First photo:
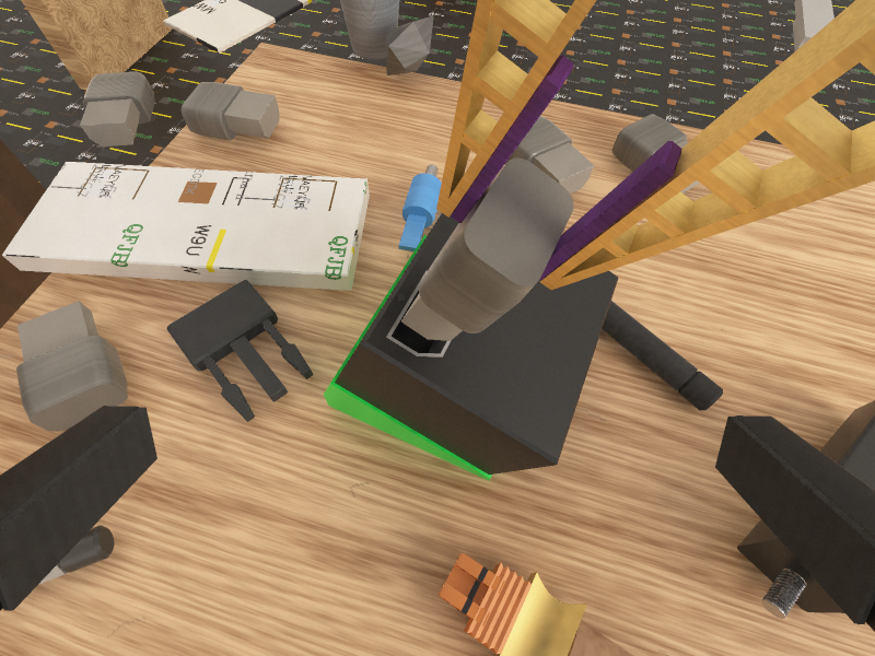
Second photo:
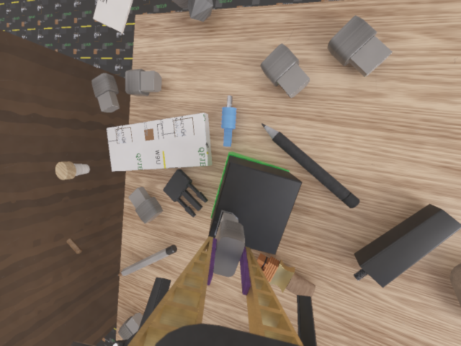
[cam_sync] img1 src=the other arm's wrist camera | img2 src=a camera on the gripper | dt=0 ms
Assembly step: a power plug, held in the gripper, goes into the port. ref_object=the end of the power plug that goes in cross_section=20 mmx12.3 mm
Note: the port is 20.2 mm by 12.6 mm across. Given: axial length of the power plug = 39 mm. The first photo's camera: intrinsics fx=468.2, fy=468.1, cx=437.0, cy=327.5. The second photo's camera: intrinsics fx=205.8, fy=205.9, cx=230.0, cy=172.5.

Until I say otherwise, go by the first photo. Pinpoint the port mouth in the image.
(431, 317)
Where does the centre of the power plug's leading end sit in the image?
(441, 305)
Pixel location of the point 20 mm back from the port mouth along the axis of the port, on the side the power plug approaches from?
(462, 284)
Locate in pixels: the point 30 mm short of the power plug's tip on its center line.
(499, 243)
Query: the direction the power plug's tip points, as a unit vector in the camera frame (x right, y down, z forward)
[-0.35, 0.34, 0.87]
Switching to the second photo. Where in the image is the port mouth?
(226, 225)
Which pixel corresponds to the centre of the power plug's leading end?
(227, 225)
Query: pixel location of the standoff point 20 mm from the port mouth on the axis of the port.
(226, 238)
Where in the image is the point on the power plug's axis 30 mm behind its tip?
(227, 248)
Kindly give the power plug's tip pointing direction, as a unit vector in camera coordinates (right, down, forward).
[-0.01, -0.22, 0.98]
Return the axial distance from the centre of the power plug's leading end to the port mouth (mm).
4.9 mm
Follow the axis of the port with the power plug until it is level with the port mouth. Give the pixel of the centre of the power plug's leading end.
(227, 222)
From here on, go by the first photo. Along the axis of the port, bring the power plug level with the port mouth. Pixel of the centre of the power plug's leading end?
(434, 312)
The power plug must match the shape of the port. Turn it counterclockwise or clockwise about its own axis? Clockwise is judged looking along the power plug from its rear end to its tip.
Counterclockwise
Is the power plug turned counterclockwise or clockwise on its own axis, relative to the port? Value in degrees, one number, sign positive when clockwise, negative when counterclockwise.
2
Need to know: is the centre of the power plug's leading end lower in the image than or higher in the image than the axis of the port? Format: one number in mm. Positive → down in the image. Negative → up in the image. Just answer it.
-1.6
